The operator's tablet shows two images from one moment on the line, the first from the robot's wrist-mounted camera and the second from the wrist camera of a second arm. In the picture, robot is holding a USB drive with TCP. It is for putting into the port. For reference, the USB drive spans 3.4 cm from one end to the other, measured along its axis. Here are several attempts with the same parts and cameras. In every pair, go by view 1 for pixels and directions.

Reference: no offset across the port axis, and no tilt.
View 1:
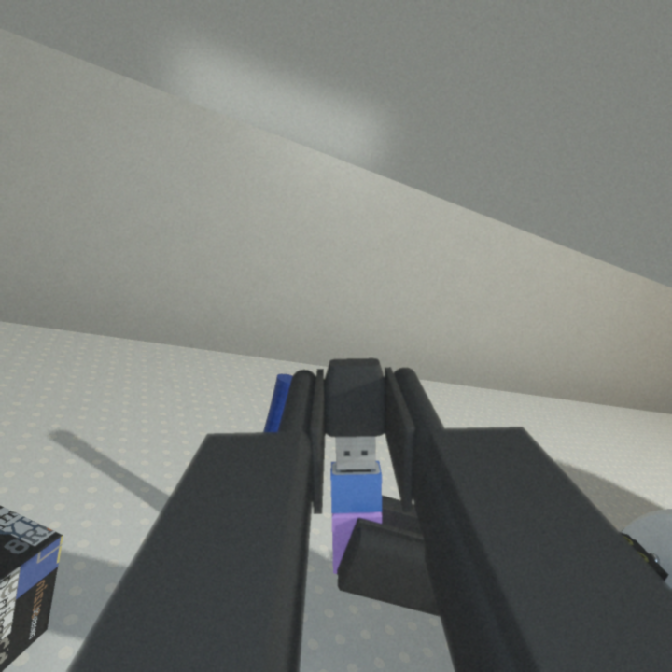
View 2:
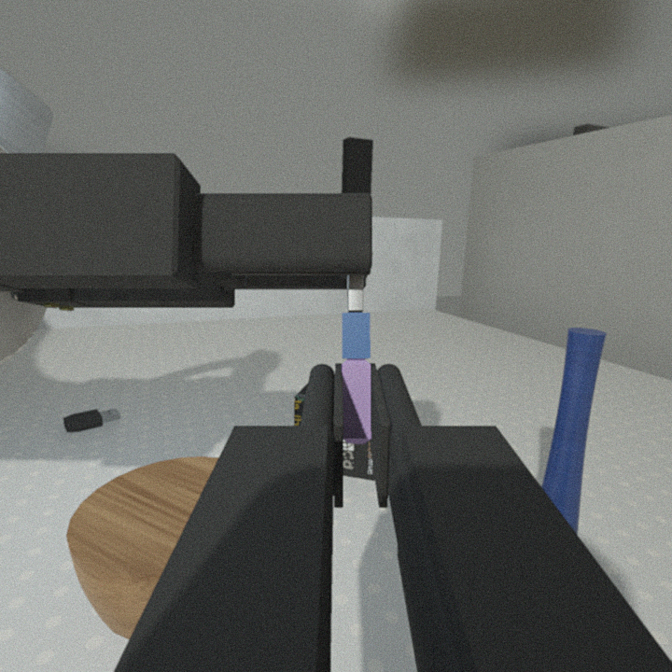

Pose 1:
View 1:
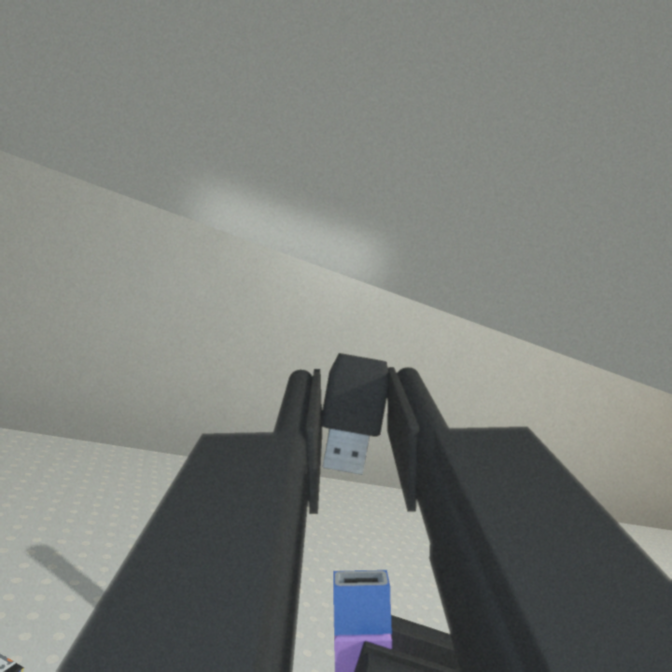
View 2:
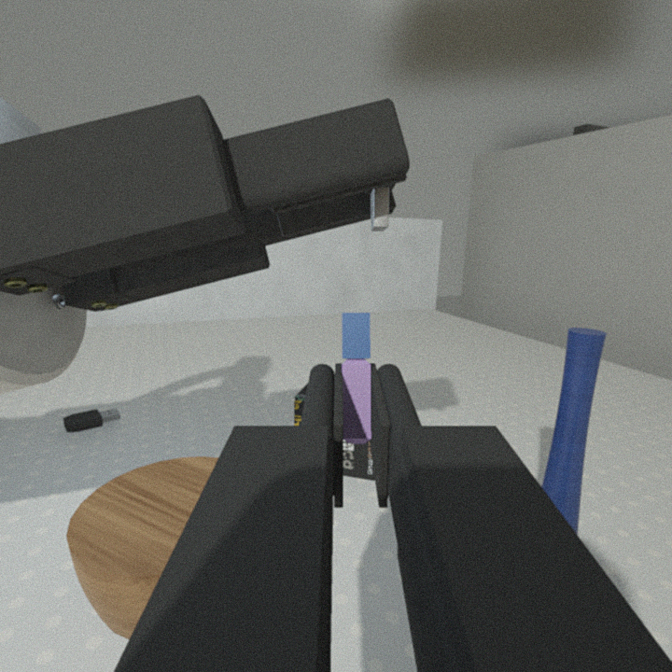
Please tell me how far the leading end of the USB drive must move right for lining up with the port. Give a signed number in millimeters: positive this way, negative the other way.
+4.7

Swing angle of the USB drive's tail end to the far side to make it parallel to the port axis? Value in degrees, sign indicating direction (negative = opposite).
0

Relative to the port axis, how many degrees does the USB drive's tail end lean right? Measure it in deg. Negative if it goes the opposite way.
+11

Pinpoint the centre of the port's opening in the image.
(360,578)

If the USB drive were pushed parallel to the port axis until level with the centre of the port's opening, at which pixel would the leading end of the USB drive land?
(344,563)

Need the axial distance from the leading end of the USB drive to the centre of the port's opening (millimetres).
27.9

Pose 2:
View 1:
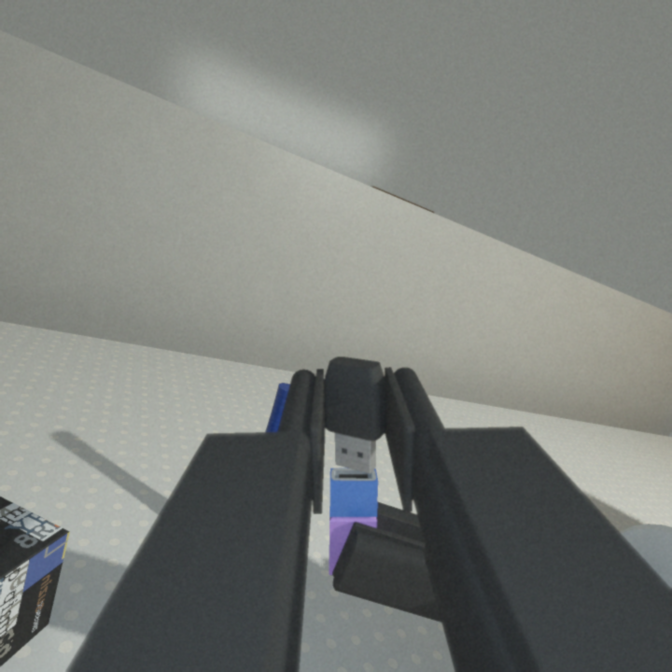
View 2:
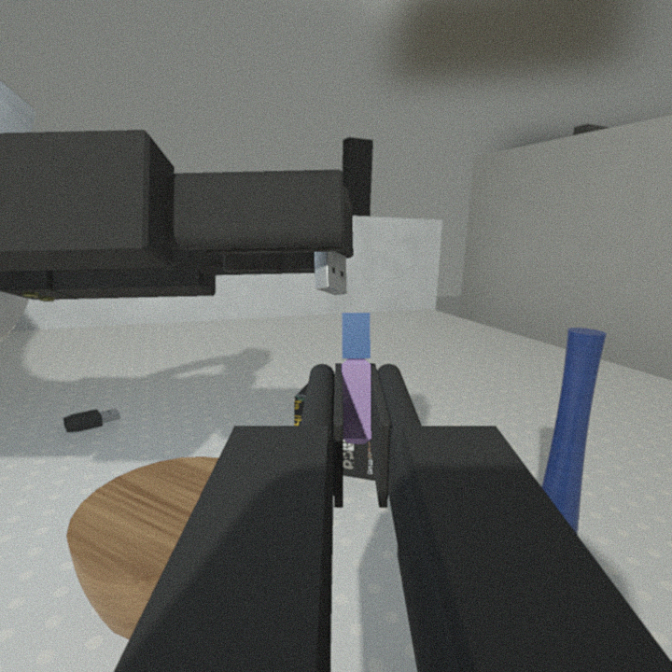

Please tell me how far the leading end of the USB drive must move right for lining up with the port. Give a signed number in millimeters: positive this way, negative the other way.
-0.5

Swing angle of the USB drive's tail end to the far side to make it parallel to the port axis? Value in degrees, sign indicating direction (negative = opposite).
+1

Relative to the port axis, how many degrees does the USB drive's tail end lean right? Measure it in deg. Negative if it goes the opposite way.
-2

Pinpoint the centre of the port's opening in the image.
(353,474)

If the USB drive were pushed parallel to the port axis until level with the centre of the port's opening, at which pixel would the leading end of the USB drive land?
(355,486)

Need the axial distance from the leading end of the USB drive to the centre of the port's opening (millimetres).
7.2

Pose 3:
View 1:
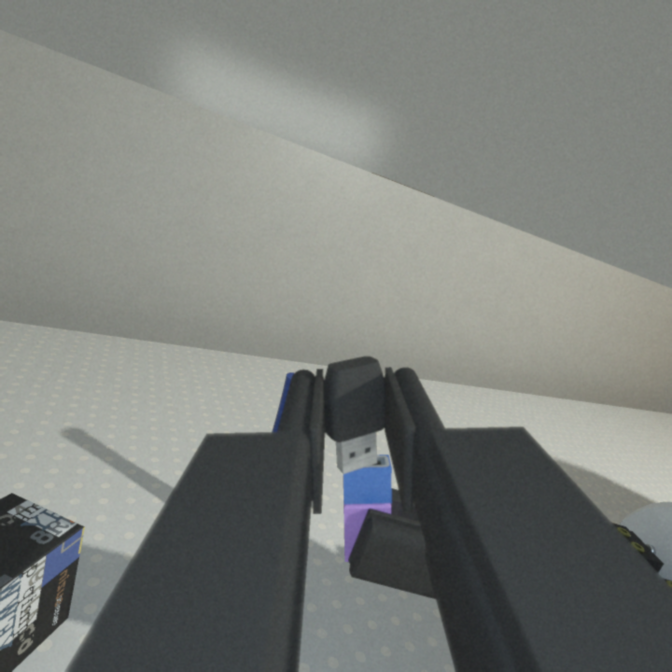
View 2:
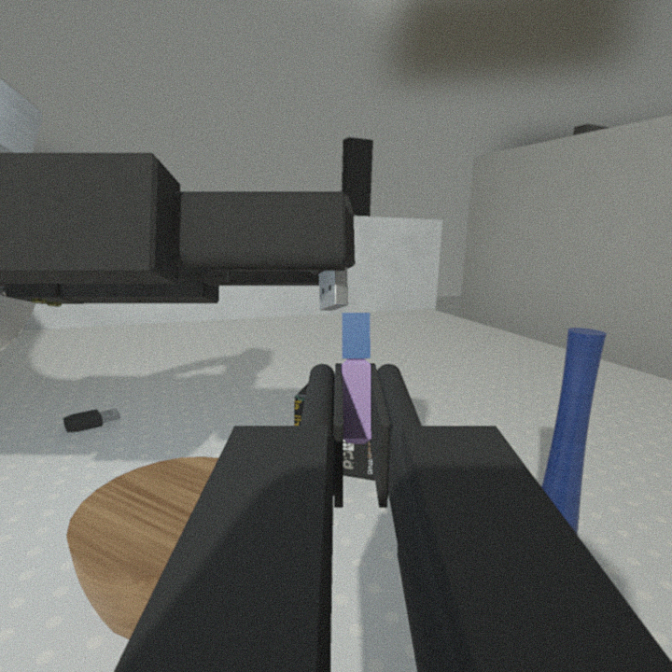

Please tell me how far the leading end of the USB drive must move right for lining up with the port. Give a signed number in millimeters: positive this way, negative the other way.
+3.0

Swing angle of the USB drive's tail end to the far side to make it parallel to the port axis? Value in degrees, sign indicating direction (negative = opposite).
+2

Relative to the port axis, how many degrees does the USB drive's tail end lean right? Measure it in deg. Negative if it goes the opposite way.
-1

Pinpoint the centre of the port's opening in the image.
(366,461)

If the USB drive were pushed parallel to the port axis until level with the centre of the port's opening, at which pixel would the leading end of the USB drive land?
(357,473)

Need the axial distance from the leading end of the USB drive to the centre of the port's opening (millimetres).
2.7

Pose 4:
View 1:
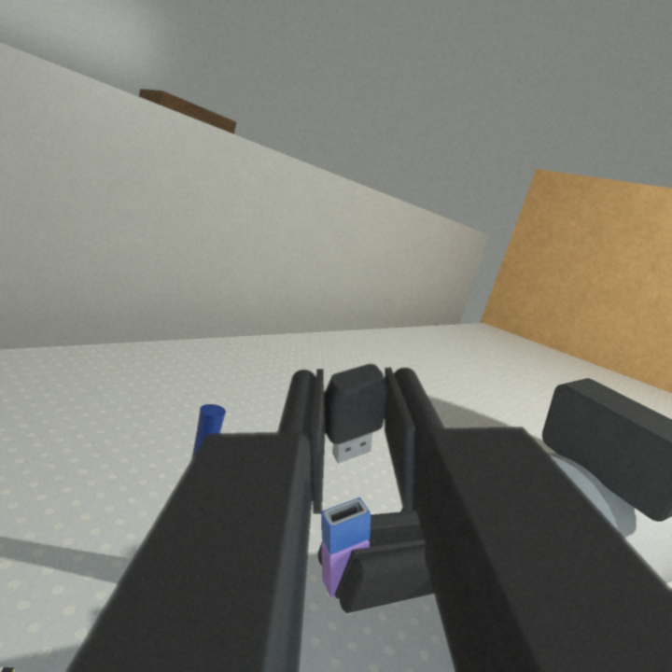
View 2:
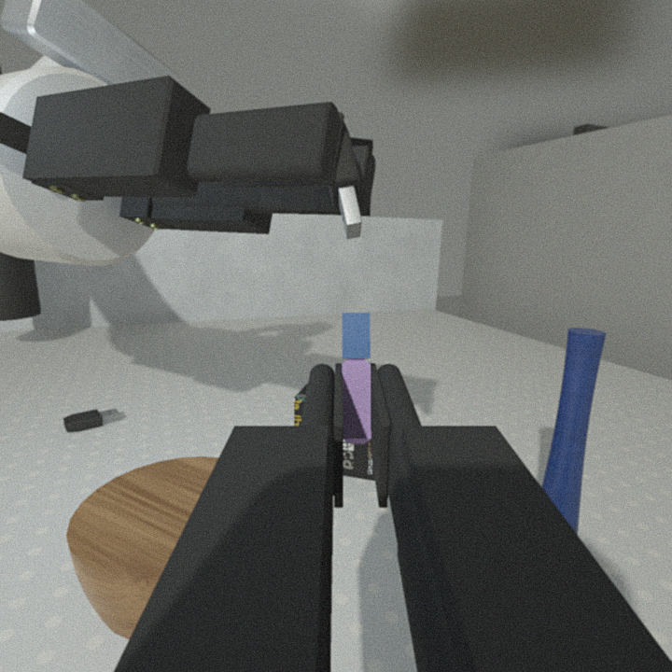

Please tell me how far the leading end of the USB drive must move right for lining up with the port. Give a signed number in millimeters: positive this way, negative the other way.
-1.6

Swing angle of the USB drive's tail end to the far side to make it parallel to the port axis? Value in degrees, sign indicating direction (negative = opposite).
+12

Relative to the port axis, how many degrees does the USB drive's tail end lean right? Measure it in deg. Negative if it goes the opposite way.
+2

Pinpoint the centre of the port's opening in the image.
(345,511)

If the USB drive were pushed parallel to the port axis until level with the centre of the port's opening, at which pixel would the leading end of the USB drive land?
(350,510)

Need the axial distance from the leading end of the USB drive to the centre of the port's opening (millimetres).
25.2

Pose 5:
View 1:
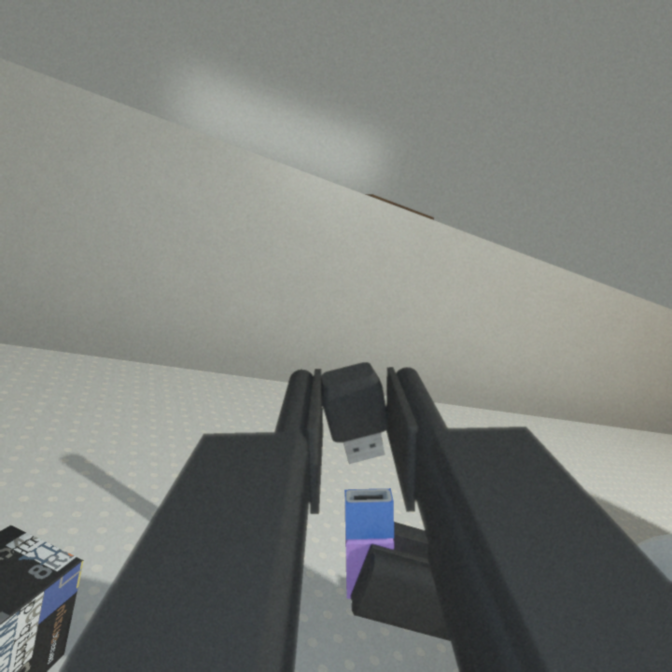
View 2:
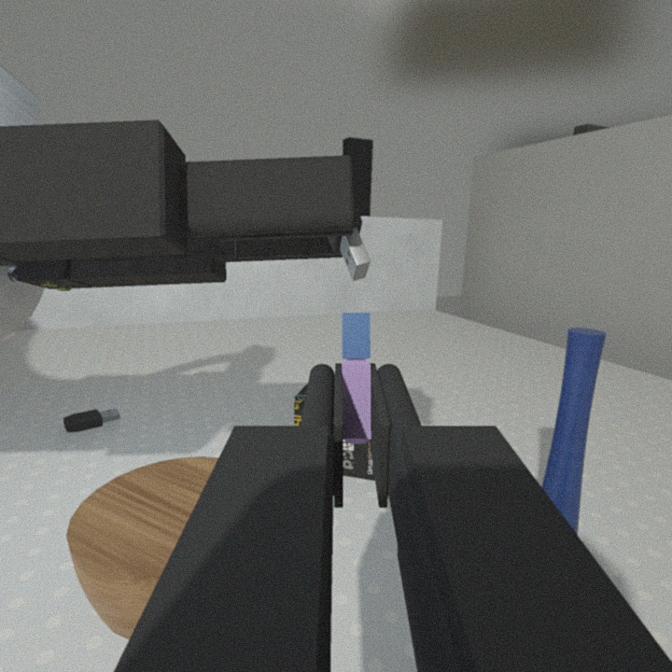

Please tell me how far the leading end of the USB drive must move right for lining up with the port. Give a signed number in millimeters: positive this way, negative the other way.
+0.8

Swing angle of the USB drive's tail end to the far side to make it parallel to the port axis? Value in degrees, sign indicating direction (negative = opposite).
+21

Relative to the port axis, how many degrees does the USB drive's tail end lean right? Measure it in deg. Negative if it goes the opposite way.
-9

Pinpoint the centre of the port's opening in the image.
(368,495)

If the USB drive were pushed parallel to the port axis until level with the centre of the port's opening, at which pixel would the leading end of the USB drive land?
(366,492)

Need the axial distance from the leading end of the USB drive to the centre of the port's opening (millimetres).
13.4
